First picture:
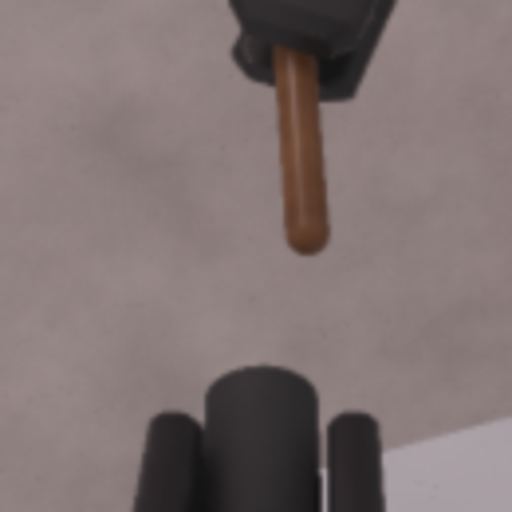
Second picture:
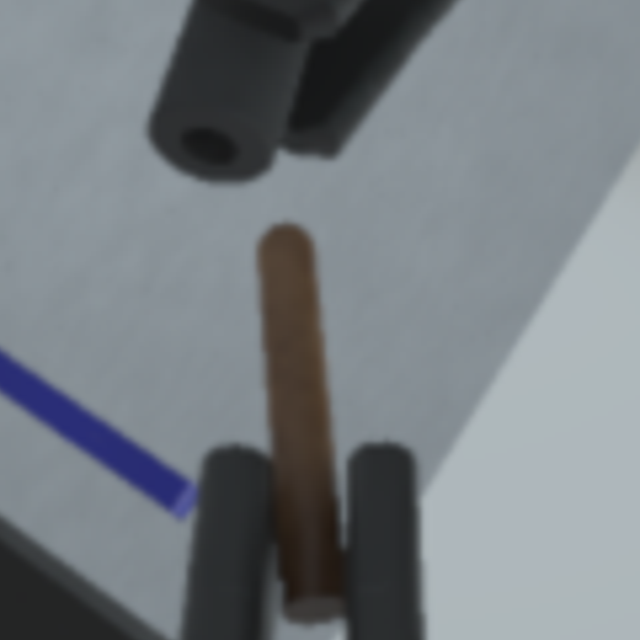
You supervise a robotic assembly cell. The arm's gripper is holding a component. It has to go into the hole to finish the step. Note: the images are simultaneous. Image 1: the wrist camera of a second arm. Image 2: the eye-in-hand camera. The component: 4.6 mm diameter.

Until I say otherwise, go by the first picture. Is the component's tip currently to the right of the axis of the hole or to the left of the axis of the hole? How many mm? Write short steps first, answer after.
Tip at (309, 254), hole at (261, 396)
Gap along the axis ≈ 10.2 mm
Pushed straight in, it lands at (312, 339)
Its miss has a component of 52.8 px to the right
Scale that way ≈ 10.47 px/mm
Offset = 52.8 / 10.47 = 5.0 mm
Answer: right, 5.0 mm

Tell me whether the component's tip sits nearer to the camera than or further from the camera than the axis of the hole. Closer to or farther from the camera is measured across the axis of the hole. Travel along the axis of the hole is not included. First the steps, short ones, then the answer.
The first picture: tip at (309, 254), hole at (261, 396)
The second picture: tip at (283, 227), hole at (209, 146)
Let g be the gap along the axis, d the offset away from the first picture's camera, and s the offset to the right in the first picture
s ≈ 5.0 mm
In the first picture it looks 13.5 mm out along the axis: 0.83 g - 0.56 d + 0.01 s = 13.5
In the second picture it looks 7.3 mm across the axis (right is positive): -0.97 d - 0.26 s = 7.3
Solving: g = 10.2 mm, d = -8.9 mm
Answer: nearer

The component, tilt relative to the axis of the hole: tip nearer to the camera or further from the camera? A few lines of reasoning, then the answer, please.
Tip at (309, 254)
20 mm back along its center line: (296, 81)
If it were straight, that would be at (302, 114)
The difference has a component of 38.8 px nearer to the camera
At about 6.66 px/mm, that's 38.8 / 6.66 = 5.8 mm
Its tail end leans asin(5.8 / 20) = 17° that way, so its tip points further from the camera
Answer: further
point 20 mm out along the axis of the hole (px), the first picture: (260, 239)
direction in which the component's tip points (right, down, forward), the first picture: [0.07, 0.84, -0.53]
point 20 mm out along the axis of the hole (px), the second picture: (142, 354)
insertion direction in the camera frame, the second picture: [0.19, -0.70, 0.68]
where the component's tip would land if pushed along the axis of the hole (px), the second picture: (312, 124)
